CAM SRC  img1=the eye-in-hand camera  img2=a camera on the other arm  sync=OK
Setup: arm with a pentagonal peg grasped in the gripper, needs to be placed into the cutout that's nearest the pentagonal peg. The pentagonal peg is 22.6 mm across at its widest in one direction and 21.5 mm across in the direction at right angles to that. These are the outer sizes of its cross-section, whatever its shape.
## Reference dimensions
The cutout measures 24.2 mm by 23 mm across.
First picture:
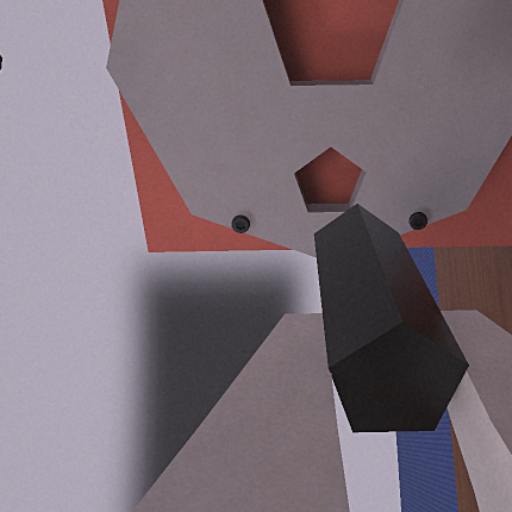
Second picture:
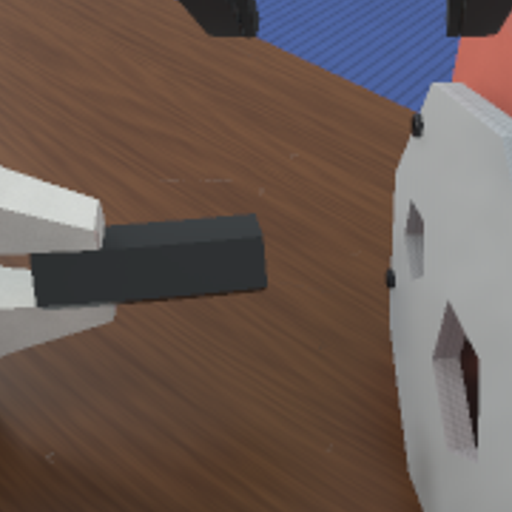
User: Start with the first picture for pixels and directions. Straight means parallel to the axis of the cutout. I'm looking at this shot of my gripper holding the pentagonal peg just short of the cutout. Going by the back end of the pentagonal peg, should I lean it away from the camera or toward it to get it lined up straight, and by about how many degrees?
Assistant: Away from the camera, 6°

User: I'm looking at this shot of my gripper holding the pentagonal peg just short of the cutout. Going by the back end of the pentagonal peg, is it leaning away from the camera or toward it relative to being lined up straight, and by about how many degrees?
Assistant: Toward the camera, 6°

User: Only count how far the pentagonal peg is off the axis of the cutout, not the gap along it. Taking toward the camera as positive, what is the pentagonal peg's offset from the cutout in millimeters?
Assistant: -2.1 mm

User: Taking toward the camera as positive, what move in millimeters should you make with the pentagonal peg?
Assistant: 2.1 mm

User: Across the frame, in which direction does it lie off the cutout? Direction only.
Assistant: right

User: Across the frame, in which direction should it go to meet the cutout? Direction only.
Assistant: left

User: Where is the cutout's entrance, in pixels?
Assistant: (330, 183)

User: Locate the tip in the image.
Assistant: (355, 246)

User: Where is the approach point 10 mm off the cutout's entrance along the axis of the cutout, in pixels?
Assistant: (332, 195)

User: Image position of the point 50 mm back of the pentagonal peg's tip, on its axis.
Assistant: (385, 345)

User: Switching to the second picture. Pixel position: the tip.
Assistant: (260, 255)

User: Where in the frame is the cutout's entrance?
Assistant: (414, 242)

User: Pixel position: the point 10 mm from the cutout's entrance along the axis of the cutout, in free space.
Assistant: (380, 244)

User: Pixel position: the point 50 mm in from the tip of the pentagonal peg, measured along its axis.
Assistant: (81, 270)

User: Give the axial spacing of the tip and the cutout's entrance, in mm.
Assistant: 43.2 mm

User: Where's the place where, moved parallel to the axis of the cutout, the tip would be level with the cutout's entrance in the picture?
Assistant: (412, 249)

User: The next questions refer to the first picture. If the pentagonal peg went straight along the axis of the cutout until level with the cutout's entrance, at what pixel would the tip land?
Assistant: (341, 187)

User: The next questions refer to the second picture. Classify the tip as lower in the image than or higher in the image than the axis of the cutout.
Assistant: lower
